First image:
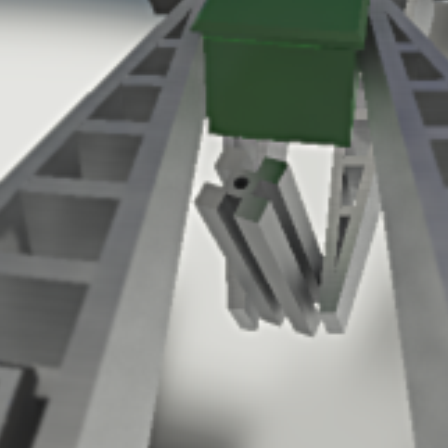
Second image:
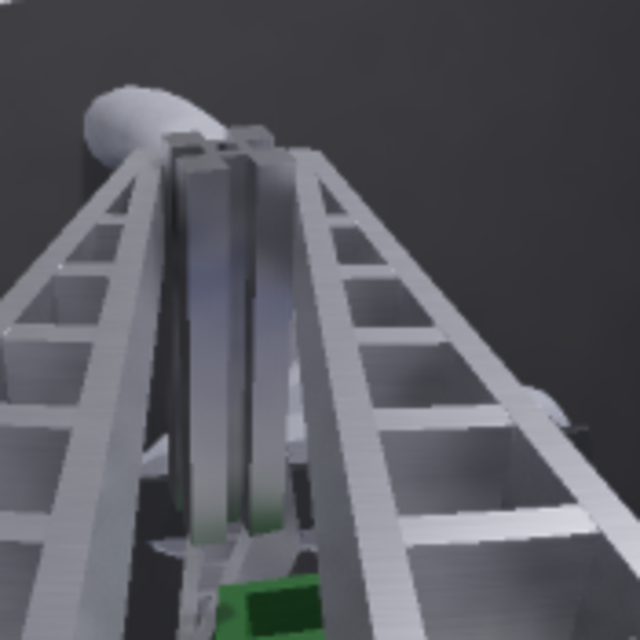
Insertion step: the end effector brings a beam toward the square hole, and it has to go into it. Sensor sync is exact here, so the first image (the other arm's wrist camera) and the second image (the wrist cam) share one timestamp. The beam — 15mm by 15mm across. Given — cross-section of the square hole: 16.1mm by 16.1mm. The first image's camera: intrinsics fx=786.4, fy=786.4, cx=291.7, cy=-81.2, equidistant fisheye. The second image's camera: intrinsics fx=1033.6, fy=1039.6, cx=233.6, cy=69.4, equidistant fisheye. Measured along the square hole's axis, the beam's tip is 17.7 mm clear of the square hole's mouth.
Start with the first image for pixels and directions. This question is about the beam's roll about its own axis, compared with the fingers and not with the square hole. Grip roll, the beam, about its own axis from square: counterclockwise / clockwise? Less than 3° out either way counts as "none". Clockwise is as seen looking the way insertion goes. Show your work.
Across its tip, its midline runs from x=224, y=212 to x=256, y=153
Square in the fingers, that would run from x=235, y=214 to x=246, y=152
So it's rolled about 17° counterclockwise
So: Counterclockwise
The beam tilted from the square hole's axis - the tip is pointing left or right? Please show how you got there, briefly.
Tip at x=241, y=182
50 mm back along its center line: x=288, y=284
If it were straight, that would be at x=249, y=333
The difference has a component of 41.2 px right
At about 4.07 px/mm, that's 41.2 / 4.07 = 10.1 mm
Its back end leans asin(10.1 / 50) = 12° that way, so its tip points left
So: Left
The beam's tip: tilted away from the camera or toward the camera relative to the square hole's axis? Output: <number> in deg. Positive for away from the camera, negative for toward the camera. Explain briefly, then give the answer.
Tip at x=241, y=182
50 mm back along its center line: x=288, y=284
If it were straight, that would be at x=249, y=333
The difference has a component of 40.8 px away from the camera
At about 3.01 px/mm, that's 40.8 / 3.01 = 13.6 mm
Its back end leans asin(13.6 / 50) = 16° that way, so its tip points toward the camera
So: -16
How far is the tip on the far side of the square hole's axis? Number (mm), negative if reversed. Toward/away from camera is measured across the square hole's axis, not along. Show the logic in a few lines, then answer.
Tip at x=241, y=182, square hole at x=288, y=102
Gap along the axis ≈ 17.7 mm
Pushed straight in, it lands at x=237, y=113
Its miss has a component of 9.8 px toward the camera
Scale that way ≈ 3.02 px/mm
Offset = 9.8 / 3.02 = 3.2 mm
So: -3.2
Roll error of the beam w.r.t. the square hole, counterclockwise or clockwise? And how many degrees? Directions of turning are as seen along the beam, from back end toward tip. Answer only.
17° counterclockwise
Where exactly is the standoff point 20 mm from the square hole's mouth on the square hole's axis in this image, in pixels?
x=289, y=180
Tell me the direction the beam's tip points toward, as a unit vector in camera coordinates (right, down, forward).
[-0.19, -0.77, -0.61]
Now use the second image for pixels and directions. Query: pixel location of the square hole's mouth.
x=293, y=609
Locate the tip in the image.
x=224, y=510
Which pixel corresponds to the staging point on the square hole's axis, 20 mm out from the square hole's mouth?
x=277, y=502
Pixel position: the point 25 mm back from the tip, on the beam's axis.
x=225, y=386
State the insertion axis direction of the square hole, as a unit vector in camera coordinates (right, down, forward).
[0.14, 0.99, -0.03]
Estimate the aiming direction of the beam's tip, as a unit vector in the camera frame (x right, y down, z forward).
[-0.01, 0.96, 0.28]
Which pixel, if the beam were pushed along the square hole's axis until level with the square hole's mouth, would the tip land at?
x=239, y=602
